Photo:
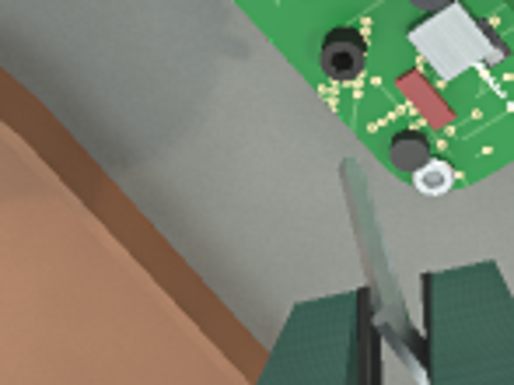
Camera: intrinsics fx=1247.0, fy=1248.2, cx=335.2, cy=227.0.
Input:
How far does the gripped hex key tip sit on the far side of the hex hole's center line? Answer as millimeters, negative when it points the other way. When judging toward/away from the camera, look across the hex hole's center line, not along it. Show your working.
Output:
Tip at (350, 167), hex hole at (342, 61)
Gap along the axis ≈ 24.7 mm
Pushed straight in, it lands at (362, 70)
Its miss has a component of 5.5 px away from the camera
Scale that way ≈ 6.29 px/mm
Offset = 5.5 / 6.29 = 0.9 mm
Answer: 0.9
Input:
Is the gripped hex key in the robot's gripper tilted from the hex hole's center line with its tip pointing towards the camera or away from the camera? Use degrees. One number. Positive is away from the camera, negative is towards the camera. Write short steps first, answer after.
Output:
Tip at (350, 167)
30 mm back along its center line: (378, 266)
If it were straight, that would be at (330, 324)
The difference has a component of 55.8 px towards the camera
At about 7.45 px/mm, that's 55.8 / 7.45 = 7.5 mm
Its back end leans asin(7.5 / 30) = 14° that way, so its tip points away from the camera
Answer: 14
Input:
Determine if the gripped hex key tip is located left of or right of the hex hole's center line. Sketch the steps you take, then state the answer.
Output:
Tip at (350, 167), hex hole at (342, 61)
Gap along the axis ≈ 24.7 mm
Pushed straight in, it lands at (362, 70)
Its miss has a component of 21.0 px right
Scale that way ≈ 7.13 px/mm
Offset = 21.0 / 7.13 = 2.9 mm
Answer: right
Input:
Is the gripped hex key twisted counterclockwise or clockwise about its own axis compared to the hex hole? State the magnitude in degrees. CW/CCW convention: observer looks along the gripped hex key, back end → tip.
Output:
Unclear from this view: probably between 21 degrees clockwise and 20 degrees counterclockwise. A closer look or another angle would help.
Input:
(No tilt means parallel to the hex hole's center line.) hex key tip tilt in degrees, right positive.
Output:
-8
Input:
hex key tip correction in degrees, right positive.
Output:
8
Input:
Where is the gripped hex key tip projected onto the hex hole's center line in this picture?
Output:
(327, 158)
